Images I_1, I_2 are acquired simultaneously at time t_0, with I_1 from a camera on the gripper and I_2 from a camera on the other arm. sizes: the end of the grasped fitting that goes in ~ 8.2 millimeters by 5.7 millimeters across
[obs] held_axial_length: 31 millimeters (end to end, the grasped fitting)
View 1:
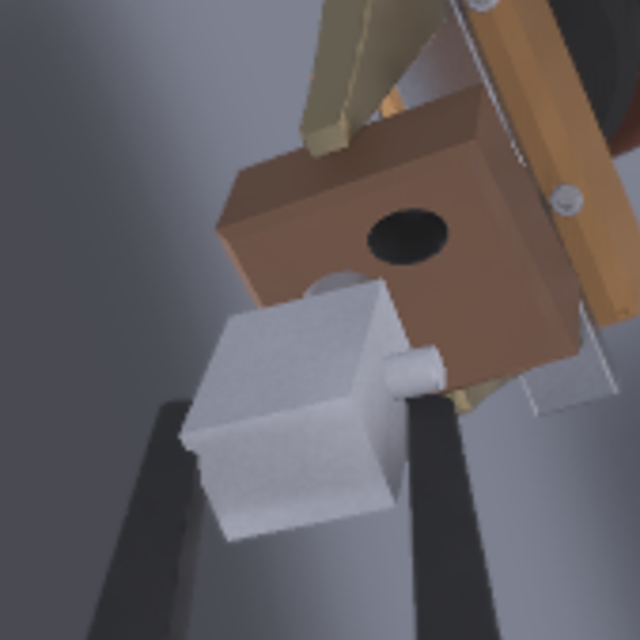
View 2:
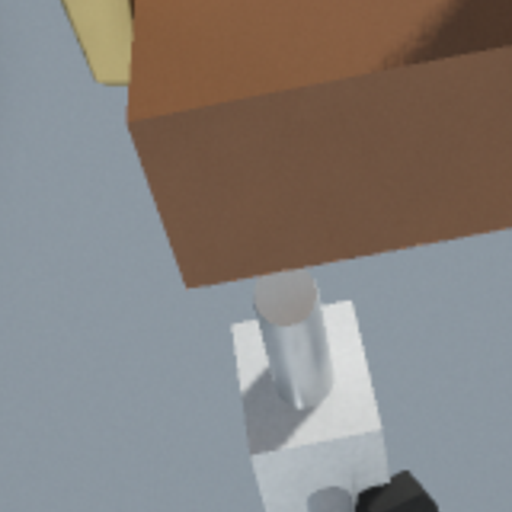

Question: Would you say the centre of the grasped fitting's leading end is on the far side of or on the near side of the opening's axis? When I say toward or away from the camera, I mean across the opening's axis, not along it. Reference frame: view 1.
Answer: Near side
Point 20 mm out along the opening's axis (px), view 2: (342, 353)
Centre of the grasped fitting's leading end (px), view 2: (285, 293)
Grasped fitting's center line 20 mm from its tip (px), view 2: (317, 440)
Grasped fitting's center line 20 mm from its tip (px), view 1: (308, 402)

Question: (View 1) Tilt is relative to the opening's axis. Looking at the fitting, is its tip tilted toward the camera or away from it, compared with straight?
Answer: away

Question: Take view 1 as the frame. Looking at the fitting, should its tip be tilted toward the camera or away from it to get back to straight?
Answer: toward
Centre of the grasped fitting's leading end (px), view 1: (342, 295)

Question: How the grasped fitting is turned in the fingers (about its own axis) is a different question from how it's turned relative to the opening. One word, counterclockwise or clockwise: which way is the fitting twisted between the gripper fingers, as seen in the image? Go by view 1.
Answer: counterclockwise

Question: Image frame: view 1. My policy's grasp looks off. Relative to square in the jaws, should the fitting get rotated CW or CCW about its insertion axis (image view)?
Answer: CW
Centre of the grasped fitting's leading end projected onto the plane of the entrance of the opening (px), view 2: (243, 153)
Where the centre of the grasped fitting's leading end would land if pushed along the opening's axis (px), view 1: (361, 220)
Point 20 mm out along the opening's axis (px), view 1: (387, 337)
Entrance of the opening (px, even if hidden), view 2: (295, 175)

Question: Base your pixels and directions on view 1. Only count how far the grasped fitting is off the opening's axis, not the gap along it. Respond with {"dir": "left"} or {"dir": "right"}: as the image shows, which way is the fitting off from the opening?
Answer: {"dir": "left"}
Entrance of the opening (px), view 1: (408, 237)

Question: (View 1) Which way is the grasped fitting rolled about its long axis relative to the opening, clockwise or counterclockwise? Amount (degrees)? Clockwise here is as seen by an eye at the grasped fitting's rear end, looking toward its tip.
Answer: Clockwise, 4 degrees

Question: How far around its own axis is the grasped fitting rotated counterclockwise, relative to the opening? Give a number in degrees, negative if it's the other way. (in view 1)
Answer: -4

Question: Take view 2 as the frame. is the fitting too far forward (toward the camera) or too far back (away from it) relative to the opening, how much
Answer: too far back, 4 mm

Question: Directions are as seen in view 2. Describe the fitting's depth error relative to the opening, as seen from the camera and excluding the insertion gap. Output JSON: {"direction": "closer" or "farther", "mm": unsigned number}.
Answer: {"direction": "farther", "mm": 4}
